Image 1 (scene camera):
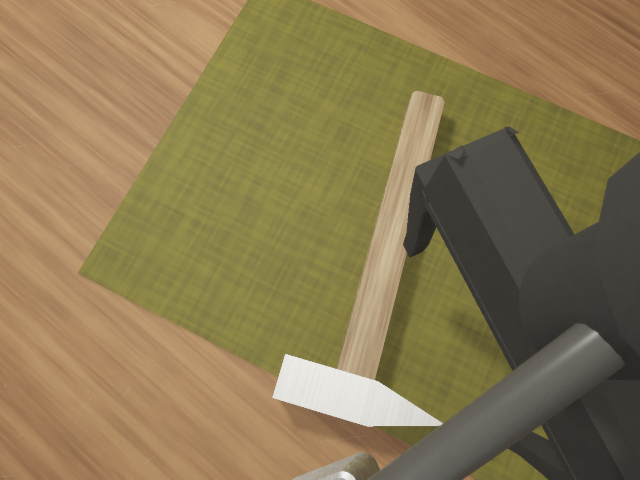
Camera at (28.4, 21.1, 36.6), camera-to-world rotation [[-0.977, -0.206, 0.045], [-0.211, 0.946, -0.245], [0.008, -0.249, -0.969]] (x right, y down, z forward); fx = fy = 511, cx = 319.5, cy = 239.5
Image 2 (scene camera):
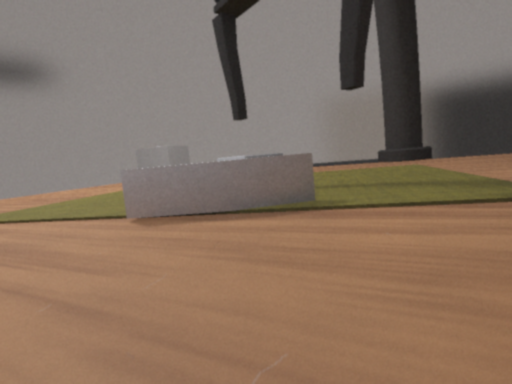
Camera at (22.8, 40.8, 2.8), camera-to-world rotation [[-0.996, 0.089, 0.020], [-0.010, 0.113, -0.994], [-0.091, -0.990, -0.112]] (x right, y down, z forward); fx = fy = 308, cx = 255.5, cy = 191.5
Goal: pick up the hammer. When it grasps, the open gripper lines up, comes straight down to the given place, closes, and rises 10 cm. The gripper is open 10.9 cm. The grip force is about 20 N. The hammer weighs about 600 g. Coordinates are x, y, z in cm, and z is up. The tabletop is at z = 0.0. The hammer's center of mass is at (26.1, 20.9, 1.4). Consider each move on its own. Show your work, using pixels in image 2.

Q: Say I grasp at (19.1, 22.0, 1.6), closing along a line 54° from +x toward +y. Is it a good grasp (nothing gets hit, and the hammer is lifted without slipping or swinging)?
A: Open fingertips: (273, 181) and (353, 164)
Their height above the table: 1.6 cm
Way in: clear.
The fingers overlap it by 1.1 cm from their tips.
They only catch its edge, so the first finger pushes it aside.
Answer: No.

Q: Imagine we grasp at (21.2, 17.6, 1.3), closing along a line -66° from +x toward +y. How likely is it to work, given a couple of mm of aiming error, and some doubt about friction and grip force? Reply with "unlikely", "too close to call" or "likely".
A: Open fingertips: (253, 174) and (327, 177)
Their height above the table: 1.3 cm
Way in: a finger hits the hammer at (248, 166).
Answer: unlikely
